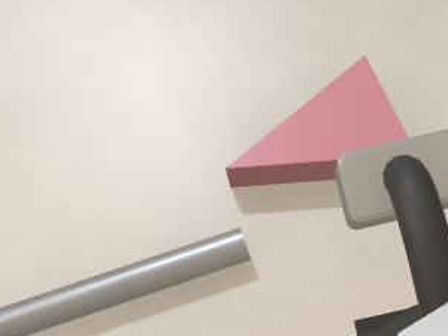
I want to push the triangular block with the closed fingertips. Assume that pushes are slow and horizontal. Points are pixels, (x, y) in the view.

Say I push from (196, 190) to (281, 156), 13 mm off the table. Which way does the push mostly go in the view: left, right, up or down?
right

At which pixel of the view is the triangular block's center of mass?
(336, 135)

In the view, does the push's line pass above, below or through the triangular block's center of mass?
Through it

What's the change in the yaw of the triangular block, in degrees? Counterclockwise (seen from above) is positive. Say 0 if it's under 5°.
0
